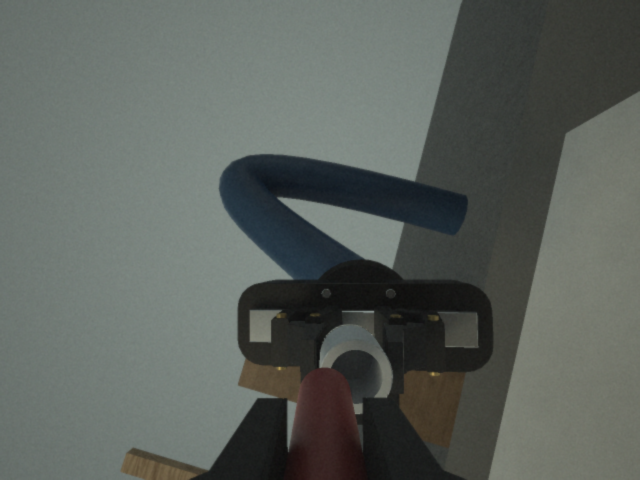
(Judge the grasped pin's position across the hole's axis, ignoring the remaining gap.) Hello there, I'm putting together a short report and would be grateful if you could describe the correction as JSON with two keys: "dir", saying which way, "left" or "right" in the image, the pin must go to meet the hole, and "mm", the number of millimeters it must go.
{"dir": "right", "mm": 9.4}
